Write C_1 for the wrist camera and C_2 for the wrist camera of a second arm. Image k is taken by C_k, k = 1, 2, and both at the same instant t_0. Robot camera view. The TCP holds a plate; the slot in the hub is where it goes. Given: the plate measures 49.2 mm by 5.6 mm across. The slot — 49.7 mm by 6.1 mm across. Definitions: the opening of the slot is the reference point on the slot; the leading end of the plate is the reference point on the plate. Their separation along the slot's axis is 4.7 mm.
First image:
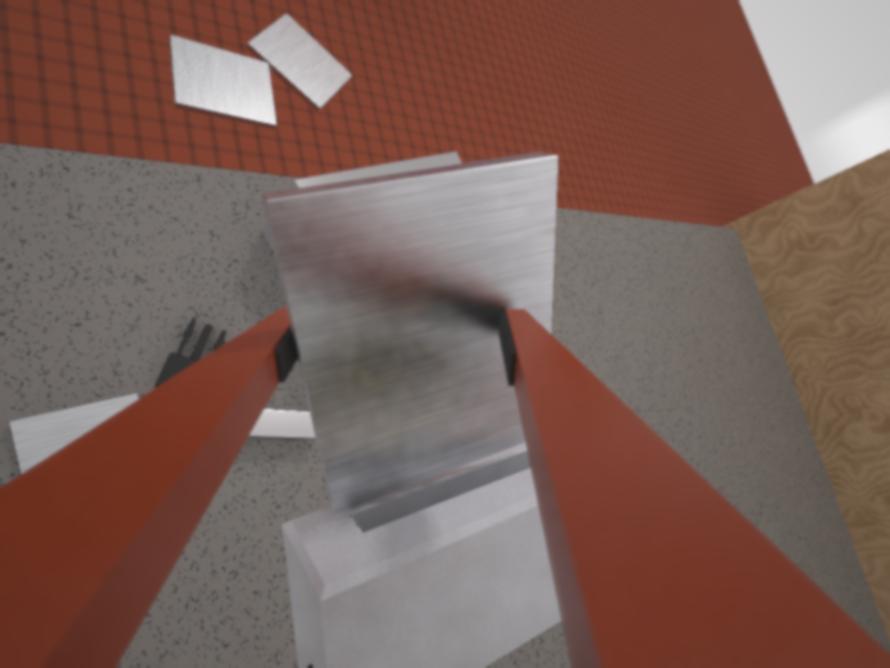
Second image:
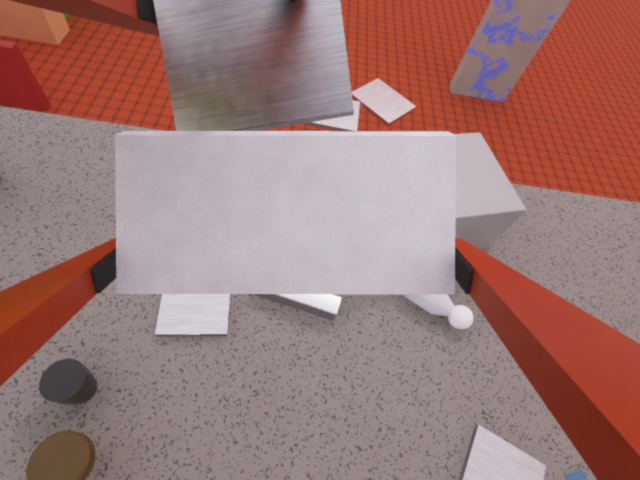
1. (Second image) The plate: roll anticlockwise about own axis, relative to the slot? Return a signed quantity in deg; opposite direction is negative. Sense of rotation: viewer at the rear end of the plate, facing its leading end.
-7
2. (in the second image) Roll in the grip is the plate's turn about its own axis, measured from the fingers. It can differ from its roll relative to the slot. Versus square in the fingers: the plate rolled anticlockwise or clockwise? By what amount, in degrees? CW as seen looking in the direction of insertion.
26° anticlockwise
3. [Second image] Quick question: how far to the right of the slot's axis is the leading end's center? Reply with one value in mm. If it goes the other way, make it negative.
-3
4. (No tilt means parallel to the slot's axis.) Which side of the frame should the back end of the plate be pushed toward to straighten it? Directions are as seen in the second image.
Right
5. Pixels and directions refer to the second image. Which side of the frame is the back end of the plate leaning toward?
Left
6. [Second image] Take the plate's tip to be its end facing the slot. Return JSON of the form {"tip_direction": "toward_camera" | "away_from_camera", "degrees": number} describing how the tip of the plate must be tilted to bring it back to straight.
{"tip_direction": "toward_camera", "degrees": 4}
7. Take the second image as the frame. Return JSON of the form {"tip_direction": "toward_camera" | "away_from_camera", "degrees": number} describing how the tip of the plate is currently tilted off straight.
{"tip_direction": "away_from_camera", "degrees": 4}
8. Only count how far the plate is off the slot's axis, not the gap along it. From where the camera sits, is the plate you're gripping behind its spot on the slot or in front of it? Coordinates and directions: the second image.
Behind
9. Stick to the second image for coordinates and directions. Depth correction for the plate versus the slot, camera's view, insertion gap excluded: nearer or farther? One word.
nearer
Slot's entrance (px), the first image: (462, 481)
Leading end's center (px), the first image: (443, 463)
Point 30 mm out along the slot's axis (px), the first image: (465, 353)
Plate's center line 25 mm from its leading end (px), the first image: (435, 363)
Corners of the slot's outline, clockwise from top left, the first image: (350, 513), (539, 444), (557, 455), (362, 531)
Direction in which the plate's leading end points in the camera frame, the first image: [0.06, 0.88, 0.47]
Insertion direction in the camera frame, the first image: [-0.01, 0.94, 0.33]
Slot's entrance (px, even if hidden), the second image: (277, 142)
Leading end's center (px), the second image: (265, 127)
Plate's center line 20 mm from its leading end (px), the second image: (254, 52)
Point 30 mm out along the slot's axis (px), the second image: (277, 31)
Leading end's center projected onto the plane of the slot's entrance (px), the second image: (265, 144)
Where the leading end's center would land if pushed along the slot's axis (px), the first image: (443, 482)
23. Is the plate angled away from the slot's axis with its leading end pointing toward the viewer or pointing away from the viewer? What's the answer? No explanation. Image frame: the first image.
Away
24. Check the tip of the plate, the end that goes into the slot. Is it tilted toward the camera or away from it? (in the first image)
Away from it
